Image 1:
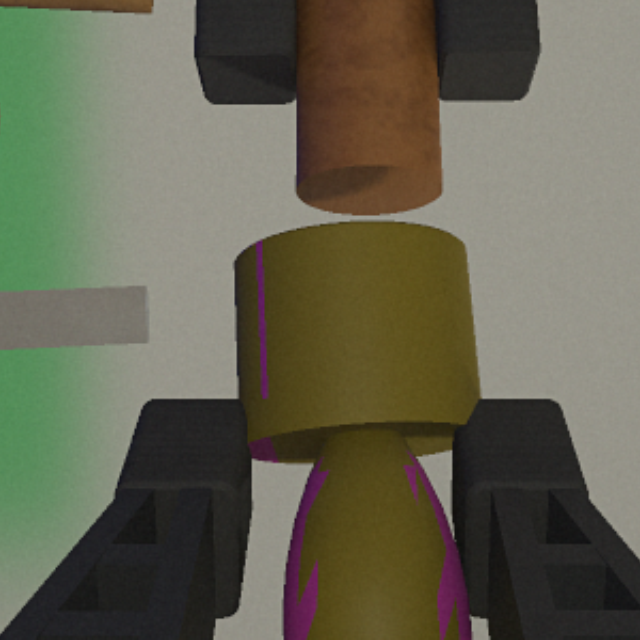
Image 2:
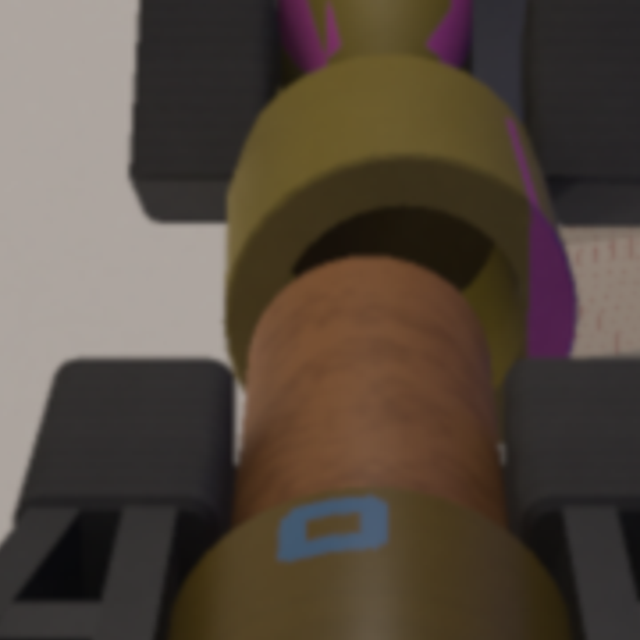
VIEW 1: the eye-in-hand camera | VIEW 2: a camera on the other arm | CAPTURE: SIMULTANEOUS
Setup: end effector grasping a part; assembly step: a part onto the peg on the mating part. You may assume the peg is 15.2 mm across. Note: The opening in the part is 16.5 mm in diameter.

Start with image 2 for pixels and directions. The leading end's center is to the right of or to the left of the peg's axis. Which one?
Right

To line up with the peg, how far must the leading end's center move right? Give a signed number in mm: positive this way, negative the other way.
-2

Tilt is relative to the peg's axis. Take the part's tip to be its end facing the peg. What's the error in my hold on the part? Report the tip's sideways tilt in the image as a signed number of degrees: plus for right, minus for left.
3°

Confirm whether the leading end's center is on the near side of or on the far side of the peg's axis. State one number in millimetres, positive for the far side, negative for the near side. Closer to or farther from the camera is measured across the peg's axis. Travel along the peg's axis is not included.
0

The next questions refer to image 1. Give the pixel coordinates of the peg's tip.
[369, 191]

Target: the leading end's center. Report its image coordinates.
[350, 257]

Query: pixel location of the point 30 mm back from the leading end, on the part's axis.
[370, 568]

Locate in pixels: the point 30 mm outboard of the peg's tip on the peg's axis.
[376, 490]

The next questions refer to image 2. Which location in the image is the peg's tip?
[369, 367]

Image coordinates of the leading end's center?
[401, 320]

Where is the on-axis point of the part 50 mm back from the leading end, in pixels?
[366, 57]

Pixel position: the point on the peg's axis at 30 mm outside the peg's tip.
[369, 176]

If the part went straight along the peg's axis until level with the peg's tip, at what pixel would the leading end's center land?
[403, 371]

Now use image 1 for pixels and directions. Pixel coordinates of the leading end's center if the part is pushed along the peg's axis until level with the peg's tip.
[349, 192]

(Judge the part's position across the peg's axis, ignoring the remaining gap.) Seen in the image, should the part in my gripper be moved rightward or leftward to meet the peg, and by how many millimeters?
Rightward, 2 mm

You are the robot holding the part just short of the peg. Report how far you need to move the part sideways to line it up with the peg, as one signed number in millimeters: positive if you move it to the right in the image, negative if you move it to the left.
+2 mm
